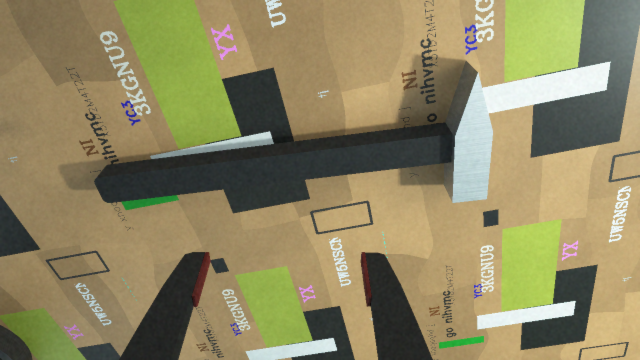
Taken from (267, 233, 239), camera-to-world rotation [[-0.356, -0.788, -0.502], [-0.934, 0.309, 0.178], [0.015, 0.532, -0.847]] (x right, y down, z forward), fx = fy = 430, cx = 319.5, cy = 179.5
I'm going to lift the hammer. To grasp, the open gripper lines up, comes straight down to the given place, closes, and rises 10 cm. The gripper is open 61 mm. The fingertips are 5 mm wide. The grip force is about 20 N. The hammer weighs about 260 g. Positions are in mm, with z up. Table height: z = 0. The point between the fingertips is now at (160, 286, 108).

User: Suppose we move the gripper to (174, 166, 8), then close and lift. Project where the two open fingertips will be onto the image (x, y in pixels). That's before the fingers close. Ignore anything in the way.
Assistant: (435, 48) and (548, 49)

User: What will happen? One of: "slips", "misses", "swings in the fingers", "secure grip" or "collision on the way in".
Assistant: misses

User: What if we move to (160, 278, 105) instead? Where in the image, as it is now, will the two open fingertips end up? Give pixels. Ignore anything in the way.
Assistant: (229, 245) and (379, 246)

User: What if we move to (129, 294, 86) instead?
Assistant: (236, 275) and (361, 275)

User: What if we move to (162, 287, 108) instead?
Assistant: (205, 253) and (356, 253)
